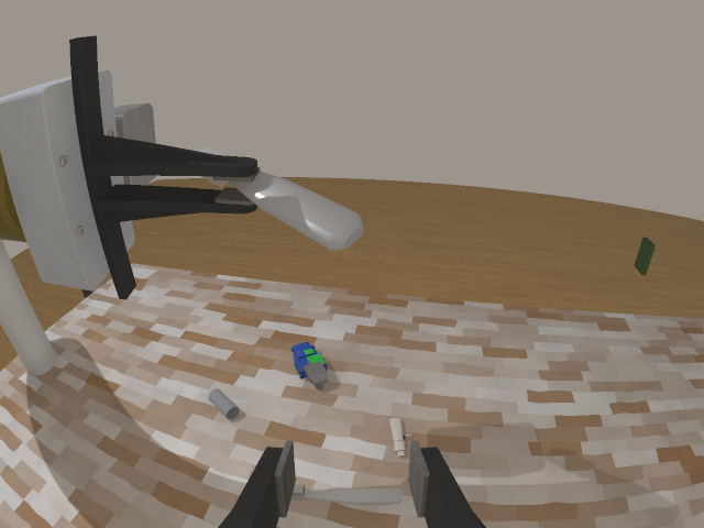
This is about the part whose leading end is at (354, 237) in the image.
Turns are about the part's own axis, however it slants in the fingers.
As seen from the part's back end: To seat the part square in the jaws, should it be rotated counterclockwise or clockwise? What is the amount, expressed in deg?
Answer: counterclockwise, 24°
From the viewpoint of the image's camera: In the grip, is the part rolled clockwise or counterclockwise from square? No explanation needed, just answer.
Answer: counterclockwise
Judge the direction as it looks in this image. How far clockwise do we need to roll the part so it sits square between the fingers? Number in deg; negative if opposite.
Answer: 24
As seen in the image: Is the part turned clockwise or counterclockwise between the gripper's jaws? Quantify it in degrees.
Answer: counterclockwise, 24°
